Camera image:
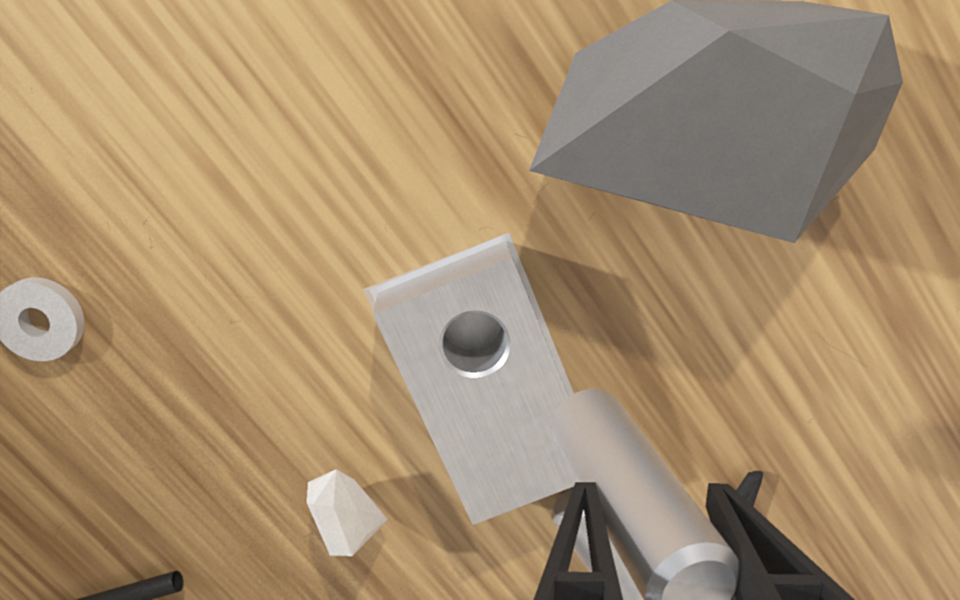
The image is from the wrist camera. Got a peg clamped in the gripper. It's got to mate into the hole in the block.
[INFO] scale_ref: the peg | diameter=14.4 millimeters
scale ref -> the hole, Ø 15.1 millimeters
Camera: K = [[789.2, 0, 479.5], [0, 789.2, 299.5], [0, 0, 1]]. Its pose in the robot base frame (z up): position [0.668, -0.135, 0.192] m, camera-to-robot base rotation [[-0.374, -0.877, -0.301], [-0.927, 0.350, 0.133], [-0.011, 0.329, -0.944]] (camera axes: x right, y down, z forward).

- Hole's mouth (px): [474, 344]
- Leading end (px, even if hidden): [584, 417]
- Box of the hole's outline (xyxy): [442, 313, 506, 374]
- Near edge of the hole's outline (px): [466, 315]
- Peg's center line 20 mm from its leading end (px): [623, 477]
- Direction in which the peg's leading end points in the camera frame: [-0.21, -0.38, 0.90]
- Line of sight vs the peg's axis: 37 degrees
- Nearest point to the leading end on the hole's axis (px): [483, 410]
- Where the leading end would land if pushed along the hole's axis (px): [557, 350]
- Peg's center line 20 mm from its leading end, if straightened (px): [606, 470]
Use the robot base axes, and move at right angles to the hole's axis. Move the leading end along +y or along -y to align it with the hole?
+y
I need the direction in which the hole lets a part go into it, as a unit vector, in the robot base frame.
[0.00, 0.07, -1.00]
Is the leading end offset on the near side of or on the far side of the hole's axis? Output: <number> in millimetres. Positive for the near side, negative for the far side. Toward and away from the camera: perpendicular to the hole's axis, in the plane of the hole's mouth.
-7.1
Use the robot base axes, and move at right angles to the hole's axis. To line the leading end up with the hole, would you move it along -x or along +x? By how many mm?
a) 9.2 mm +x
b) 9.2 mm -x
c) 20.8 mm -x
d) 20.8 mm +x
a
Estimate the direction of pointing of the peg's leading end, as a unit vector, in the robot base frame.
[0.14, 0.19, -0.97]
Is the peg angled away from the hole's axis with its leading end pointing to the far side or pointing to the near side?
Near side
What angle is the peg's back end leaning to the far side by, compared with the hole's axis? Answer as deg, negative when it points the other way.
7
